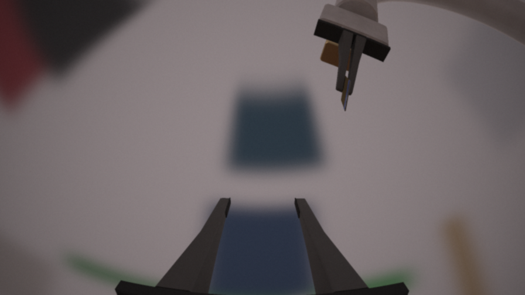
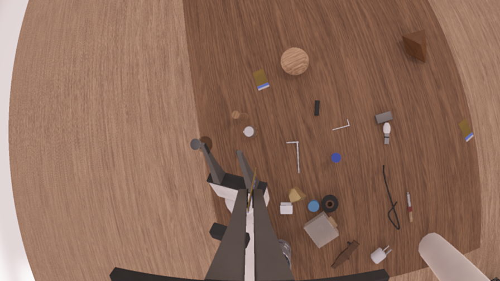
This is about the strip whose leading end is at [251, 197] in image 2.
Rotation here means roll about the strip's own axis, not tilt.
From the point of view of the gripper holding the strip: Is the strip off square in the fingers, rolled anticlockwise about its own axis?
no
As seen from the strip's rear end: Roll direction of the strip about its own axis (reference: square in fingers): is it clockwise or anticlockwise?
clockwise
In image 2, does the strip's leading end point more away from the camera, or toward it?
away
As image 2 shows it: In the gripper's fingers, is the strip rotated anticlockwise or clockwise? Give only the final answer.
clockwise
